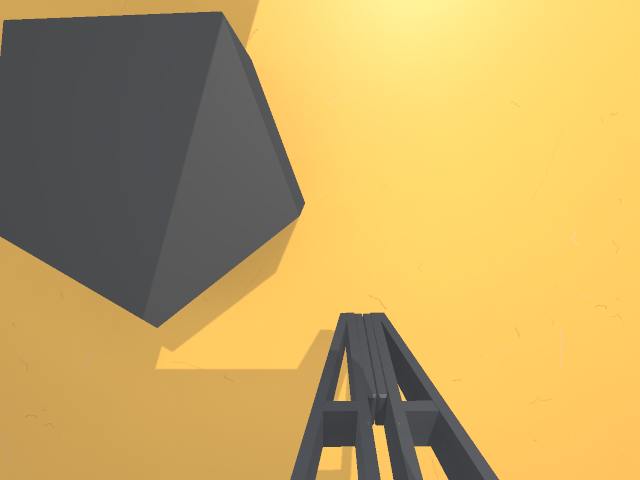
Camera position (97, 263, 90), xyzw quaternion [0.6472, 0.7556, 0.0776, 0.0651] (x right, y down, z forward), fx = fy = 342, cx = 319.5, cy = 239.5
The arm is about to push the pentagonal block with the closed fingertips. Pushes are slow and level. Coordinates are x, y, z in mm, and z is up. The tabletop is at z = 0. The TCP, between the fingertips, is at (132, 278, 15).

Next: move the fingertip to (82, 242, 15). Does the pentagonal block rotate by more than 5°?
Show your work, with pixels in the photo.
The push goes from (361, 326) to (230, 77).
In the photo, it goes mostly up.
The center of mass is at (165, 169).
The push's line passes right of the center of mass.
Pushing up, right of the center of mass, turns it counterclockwise.
Answer: Yes.
